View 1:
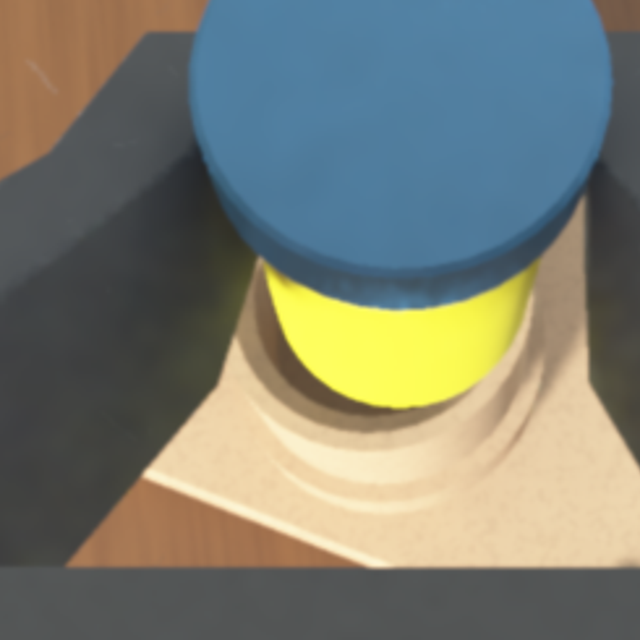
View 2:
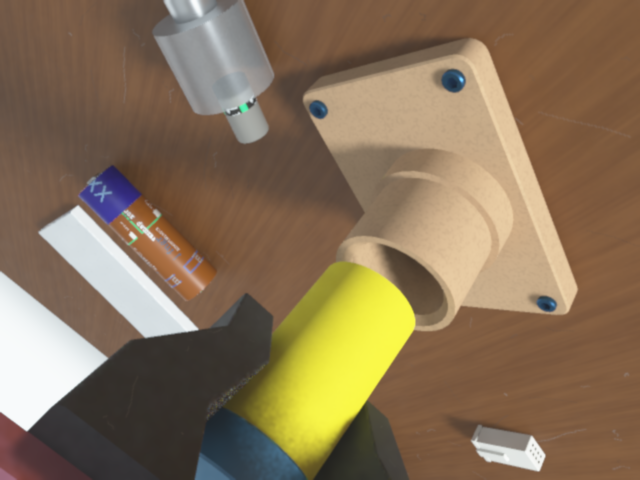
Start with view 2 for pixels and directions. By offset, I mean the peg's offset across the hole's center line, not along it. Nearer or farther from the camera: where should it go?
farther
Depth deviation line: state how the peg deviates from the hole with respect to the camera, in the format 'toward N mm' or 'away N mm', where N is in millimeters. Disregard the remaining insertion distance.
toward 2 mm
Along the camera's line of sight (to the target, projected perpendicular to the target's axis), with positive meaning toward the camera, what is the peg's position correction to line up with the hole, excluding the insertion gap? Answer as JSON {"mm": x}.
{"mm": -2}
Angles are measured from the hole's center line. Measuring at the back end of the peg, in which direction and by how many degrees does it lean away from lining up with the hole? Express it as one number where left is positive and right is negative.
+3°
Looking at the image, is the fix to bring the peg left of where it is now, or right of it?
The fix is to bring it right.
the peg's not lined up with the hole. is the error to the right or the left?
to the left
